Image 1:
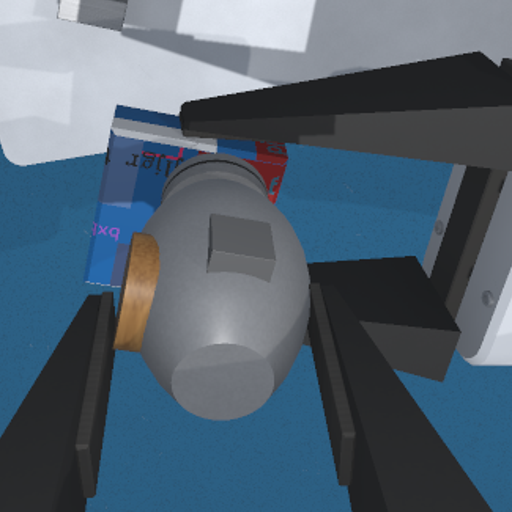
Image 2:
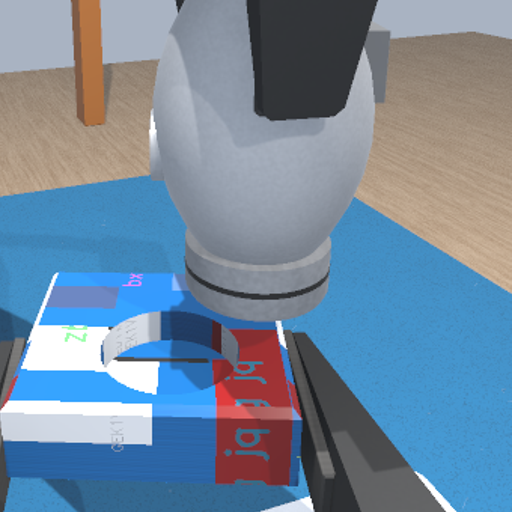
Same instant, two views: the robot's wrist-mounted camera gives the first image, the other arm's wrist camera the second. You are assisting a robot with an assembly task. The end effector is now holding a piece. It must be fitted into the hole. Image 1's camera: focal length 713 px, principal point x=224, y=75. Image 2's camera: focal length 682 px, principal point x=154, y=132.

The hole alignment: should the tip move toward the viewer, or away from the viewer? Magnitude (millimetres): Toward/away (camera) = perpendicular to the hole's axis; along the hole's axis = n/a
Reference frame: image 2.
Toward, 3 mm
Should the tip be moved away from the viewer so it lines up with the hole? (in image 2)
No
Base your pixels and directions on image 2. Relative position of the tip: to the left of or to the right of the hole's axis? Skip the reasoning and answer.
Right
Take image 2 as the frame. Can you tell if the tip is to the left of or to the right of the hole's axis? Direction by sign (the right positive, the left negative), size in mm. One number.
+17
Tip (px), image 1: x=214, y=196
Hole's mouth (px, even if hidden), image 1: x=208, y=220
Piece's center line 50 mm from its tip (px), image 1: x=220, y=333
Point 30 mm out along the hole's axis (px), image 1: x=210, y=289
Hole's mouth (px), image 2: x=169, y=348
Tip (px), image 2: x=255, y=284
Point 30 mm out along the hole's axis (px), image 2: x=168, y=212
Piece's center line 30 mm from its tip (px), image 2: x=260, y=140
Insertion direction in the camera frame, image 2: [0.01, 0.96, 0.29]
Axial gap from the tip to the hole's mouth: 14 mm
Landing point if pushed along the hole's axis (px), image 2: x=253, y=344
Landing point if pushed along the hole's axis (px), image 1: x=213, y=169
